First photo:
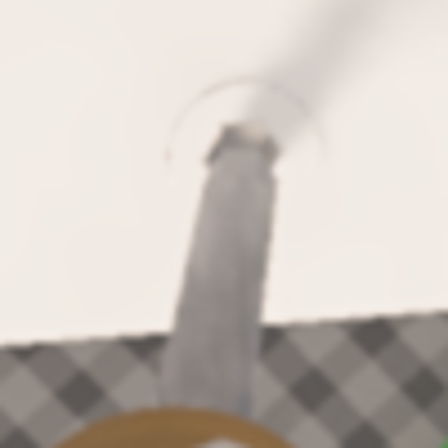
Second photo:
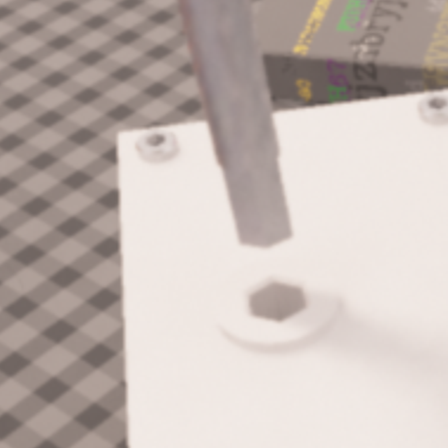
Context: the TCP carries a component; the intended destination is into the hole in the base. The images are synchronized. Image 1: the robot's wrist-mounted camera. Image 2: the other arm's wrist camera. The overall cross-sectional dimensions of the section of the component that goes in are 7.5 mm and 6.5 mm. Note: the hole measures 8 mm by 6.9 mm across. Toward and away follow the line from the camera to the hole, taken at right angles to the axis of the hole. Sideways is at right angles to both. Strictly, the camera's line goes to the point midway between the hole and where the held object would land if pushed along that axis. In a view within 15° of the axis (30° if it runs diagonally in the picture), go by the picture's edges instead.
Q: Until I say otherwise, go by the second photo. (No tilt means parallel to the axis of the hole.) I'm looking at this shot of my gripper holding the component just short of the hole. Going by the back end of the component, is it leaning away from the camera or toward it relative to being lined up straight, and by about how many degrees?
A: Away from the camera, 11°

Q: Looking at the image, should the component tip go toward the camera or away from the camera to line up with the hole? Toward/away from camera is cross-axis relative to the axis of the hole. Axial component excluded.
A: Toward

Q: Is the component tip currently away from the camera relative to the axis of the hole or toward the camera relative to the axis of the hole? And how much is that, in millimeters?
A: Away, 1.5 mm

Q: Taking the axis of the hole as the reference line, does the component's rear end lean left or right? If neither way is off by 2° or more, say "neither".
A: neither

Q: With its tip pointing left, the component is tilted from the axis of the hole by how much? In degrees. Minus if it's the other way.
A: 0

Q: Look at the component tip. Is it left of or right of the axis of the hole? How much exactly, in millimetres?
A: Right, 0.5 mm
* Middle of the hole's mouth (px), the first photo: (244, 157)
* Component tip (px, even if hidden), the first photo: (241, 179)
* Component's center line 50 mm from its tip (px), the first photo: (207, 385)
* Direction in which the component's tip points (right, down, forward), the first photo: [-0.06, -0.15, 0.99]
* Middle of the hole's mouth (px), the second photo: (276, 298)
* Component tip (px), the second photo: (266, 236)
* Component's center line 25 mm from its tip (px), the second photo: (218, 21)
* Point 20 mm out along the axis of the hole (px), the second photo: (245, 161)
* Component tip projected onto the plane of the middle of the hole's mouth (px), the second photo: (278, 289)
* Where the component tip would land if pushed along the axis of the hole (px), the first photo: (230, 154)
